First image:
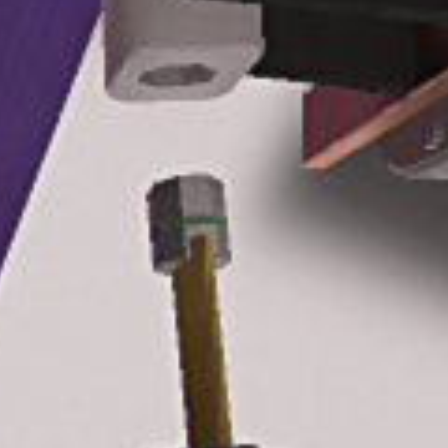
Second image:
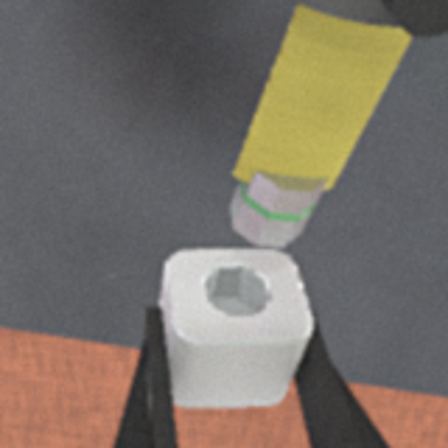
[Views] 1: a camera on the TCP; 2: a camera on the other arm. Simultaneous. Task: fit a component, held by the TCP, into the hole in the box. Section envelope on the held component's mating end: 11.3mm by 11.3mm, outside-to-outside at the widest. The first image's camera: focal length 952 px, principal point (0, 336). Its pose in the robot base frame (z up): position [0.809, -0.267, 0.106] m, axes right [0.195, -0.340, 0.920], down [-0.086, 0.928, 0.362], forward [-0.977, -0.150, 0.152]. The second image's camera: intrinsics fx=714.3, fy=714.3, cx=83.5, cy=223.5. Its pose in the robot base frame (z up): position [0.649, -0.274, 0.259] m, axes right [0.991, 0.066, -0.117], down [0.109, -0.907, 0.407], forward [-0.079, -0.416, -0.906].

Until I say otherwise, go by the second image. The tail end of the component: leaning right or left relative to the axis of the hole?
right

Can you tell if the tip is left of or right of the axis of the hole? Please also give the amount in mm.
right, 1.5 mm

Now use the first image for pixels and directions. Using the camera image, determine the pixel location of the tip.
(183, 186)

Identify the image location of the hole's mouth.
(176, 77)

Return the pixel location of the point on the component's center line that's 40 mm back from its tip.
(208, 438)

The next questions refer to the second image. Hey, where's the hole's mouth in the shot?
(236, 289)

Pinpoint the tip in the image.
(263, 222)

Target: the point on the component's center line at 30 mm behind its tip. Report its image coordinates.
(330, 75)

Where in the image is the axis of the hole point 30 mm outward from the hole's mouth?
(267, 170)

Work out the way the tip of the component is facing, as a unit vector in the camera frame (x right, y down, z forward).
[-0.12, 0.67, 0.74]

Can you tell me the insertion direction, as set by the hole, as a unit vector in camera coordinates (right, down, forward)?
[0.00, 0.68, 0.73]

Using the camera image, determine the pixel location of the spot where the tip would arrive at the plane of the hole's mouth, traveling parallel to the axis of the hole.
(245, 288)

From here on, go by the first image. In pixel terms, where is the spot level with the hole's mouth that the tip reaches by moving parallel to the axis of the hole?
(178, 74)
